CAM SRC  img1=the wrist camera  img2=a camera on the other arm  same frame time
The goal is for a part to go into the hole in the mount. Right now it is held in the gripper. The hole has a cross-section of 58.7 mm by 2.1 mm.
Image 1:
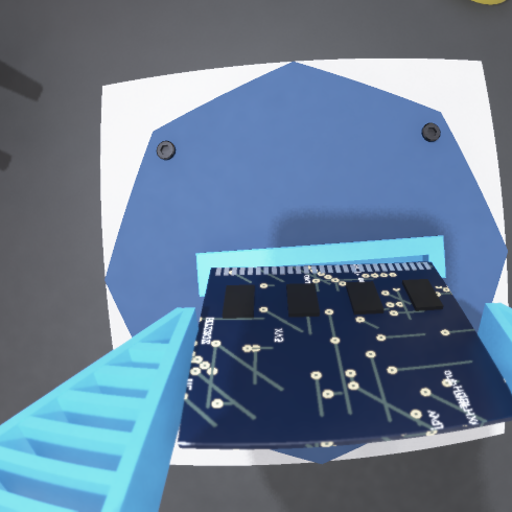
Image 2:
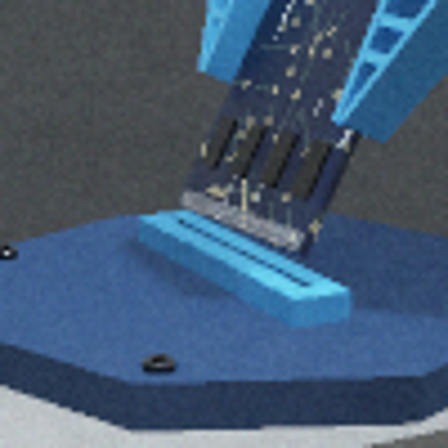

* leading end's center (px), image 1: (324, 267)
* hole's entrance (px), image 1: (323, 266)
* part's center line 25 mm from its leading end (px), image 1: (338, 329)
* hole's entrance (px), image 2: (235, 249)
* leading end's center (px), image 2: (235, 229)
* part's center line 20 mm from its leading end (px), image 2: (276, 138)
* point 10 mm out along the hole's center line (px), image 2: (235, 200)
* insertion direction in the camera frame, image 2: [-0.01, 0.94, 0.33]
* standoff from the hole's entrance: 4 mm
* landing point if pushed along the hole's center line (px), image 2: (235, 249)
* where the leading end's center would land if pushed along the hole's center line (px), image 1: (323, 266)
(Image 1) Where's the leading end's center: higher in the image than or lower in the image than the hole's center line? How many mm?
0 mm
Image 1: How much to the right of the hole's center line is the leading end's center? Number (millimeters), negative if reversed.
0
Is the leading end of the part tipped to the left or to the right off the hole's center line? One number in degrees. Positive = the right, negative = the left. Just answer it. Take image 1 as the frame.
-3.6
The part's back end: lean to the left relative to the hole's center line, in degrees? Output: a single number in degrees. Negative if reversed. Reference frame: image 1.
-3.6
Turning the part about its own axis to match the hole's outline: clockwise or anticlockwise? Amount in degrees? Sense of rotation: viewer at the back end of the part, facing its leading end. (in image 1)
anticlockwise, 3.8°
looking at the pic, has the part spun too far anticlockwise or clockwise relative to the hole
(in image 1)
clockwise
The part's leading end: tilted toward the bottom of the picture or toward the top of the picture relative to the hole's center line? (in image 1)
up
